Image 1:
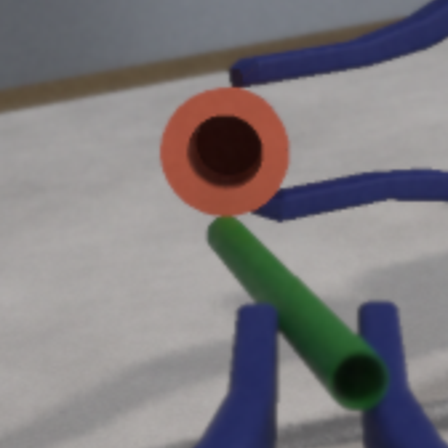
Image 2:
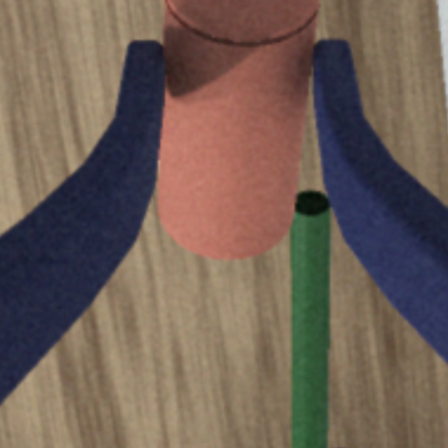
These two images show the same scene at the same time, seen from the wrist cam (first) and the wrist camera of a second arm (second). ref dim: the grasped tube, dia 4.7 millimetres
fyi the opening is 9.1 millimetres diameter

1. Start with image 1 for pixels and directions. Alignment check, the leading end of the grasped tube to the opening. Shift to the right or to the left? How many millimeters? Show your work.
Tip at (225, 234), opening at (225, 152)
Gap along the axis ≈ 0.6 mm
Pushed straight in, it lands at (225, 234)
Its miss has a component of 0.1 px to the right
Scale that way ≈ 8.41 px/mm
Offset = 0.1 / 8.41 = 0.0 mm
Answer: 0.0 mm
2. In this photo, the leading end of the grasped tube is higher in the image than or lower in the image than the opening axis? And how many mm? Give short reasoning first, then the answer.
Tip at (225, 234), opening at (225, 152)
Gap along the axis ≈ 0.6 mm
Pushed straight in, it lands at (225, 234)
Its miss has a component of 81.8 px toward the bottom of the picture
Scale that way ≈ 8.32 px/mm
Offset = 81.8 / 8.32 = 9.8 mm
Answer: 9.8 mm lower
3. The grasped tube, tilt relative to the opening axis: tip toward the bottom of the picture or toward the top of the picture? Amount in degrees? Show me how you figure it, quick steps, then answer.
Tip at (225, 234)
50 mm back along its center line: (304, 321)
If it were straight, that would be at (215, 292)
The difference has a component of 31.3 px toward the bottom of the picture
At about 11.25 px/mm, that's 31.3 / 11.25 = 2.8 mm
Its tail end leans asin(2.8 / 50) = 3° that way, so its tip points toward the top of the picture
Answer: 3° up
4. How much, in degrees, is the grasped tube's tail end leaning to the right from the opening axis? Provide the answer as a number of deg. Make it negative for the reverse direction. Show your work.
Tip at (225, 234)
50 mm back along its center line: (304, 321)
If it were straight, that would be at (215, 292)
The difference has a component of 89.3 px to the right
At about 11.45 px/mm, that's 89.3 / 11.45 = 7.8 mm
Its tail end leans asin(7.8 / 50) = 9° that way, so its tip points to the left
Answer: +9
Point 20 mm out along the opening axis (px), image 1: (221, 161)
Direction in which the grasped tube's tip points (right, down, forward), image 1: [-0.21, -0.16, 0.96]
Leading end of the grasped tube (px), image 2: (310, 203)
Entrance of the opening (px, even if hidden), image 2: (226, 205)
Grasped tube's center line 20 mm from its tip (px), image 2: (310, 331)
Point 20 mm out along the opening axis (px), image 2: (217, 316)
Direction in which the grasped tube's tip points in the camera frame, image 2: [-0.02, -0.87, -0.49]
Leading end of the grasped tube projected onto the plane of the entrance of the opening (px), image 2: (311, 199)
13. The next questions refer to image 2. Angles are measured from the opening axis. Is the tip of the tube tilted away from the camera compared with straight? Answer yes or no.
yes
